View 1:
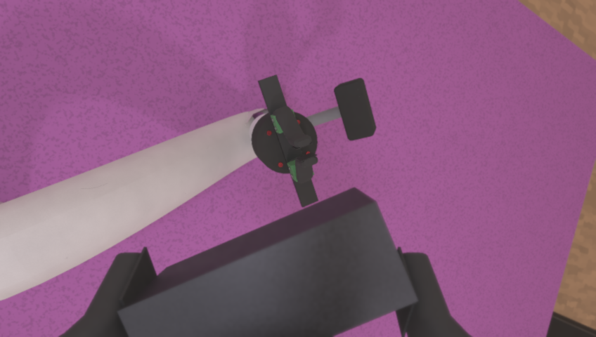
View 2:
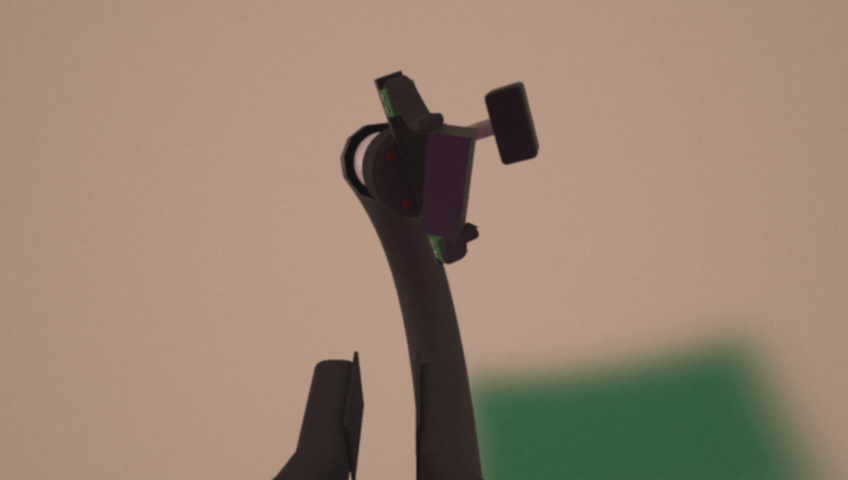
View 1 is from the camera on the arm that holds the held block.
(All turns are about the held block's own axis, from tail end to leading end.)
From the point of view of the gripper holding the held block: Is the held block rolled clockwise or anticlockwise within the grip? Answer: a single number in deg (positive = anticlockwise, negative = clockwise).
23
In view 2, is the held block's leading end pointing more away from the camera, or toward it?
toward
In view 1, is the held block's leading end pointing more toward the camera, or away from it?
away
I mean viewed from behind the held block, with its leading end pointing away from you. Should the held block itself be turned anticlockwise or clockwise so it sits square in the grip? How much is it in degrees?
23° clockwise
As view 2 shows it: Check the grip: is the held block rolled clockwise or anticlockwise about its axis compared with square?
clockwise
